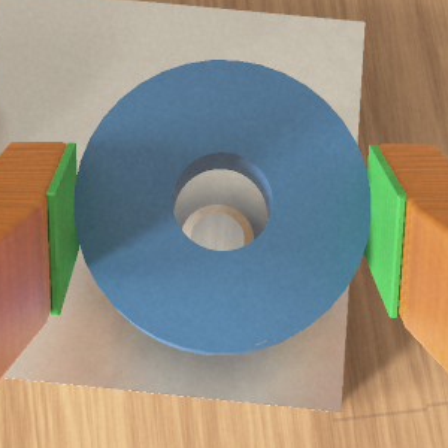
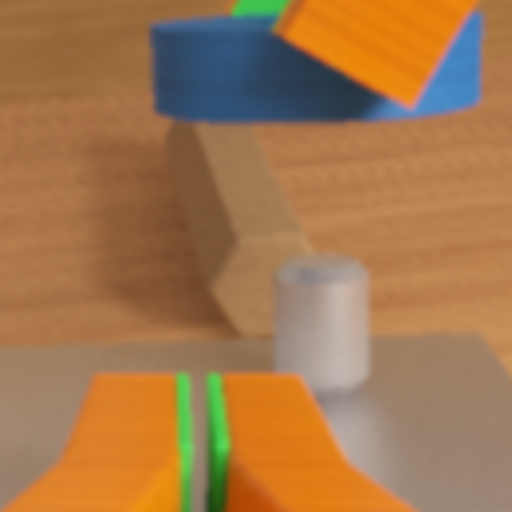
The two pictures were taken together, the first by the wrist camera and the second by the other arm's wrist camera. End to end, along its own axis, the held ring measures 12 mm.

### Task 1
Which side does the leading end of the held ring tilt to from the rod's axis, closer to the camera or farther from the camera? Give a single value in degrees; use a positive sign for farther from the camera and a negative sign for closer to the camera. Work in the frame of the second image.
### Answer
0

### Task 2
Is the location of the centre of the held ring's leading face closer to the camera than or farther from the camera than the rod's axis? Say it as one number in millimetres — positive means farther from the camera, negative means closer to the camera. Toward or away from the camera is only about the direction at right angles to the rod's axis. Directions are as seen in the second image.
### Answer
-0.1

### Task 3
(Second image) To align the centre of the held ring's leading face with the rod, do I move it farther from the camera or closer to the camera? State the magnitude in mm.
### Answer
0.1 mm farther

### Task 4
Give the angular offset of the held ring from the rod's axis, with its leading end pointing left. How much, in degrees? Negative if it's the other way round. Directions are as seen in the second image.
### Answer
0

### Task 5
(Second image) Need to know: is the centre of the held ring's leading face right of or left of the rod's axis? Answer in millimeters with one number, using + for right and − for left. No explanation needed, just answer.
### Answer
-0.6
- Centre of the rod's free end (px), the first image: [217, 239]
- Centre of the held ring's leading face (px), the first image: [220, 214]
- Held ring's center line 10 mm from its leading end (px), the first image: [222, 203]
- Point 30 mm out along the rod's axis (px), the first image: [221, 210]
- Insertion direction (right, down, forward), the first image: [0.00, 0.24, 0.97]
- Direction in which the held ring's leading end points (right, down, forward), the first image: [0.00, 0.24, 0.97]
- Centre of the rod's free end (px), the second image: [320, 260]
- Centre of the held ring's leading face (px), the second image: [314, 104]
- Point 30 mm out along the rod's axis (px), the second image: [318, 54]
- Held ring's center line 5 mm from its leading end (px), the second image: [314, 69]
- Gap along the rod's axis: 22.9 mm
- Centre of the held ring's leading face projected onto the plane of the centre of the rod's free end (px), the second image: [315, 260]
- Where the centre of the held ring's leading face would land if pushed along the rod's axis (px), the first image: [217, 235]
